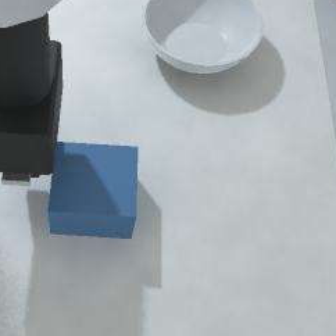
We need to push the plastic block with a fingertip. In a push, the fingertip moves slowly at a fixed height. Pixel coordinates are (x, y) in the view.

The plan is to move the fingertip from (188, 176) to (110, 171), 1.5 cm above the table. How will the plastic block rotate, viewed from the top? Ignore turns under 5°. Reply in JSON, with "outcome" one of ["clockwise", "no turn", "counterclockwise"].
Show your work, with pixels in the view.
In the view, it goes mostly left.
The center of mass is at (93, 190).
The push's line passes above the center of mass.
Pushing left, above the center of mass, turns it counterclockwise.
Answer: {"outcome": "counterclockwise"}
